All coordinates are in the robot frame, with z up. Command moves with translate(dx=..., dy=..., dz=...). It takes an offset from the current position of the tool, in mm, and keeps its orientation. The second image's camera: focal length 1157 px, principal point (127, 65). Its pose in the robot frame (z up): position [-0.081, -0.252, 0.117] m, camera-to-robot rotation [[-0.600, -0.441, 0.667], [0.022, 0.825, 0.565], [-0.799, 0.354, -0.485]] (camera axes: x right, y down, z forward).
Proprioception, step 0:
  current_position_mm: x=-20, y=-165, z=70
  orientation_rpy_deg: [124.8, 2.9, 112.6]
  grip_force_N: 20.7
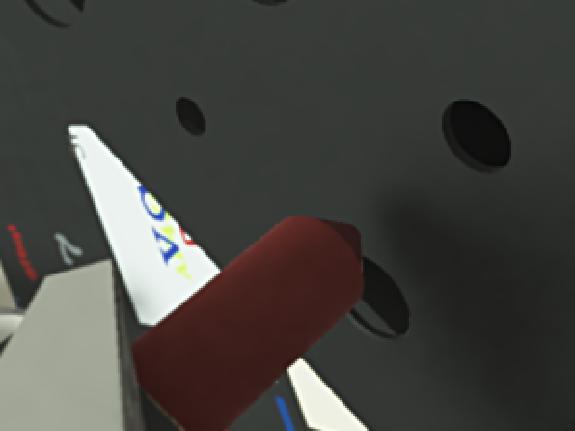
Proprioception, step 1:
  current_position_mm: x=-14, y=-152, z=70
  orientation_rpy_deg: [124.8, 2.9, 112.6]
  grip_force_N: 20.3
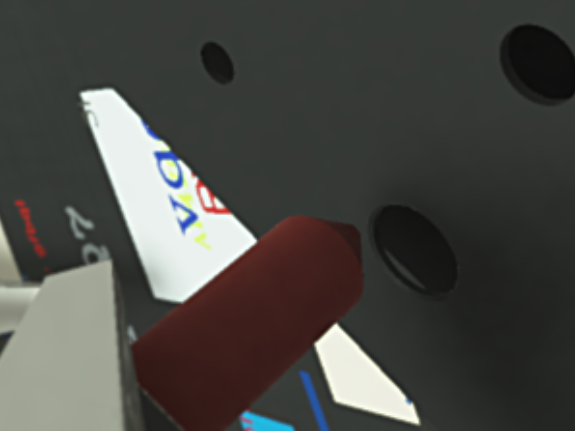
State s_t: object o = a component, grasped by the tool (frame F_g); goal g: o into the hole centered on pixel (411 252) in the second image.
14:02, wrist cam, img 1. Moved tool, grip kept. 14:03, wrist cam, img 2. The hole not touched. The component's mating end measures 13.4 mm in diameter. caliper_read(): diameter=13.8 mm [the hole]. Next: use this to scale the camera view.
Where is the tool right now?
x=-14, y=-152, z=70
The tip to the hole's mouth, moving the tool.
translate(dx=-3, dy=6, dz=-9)
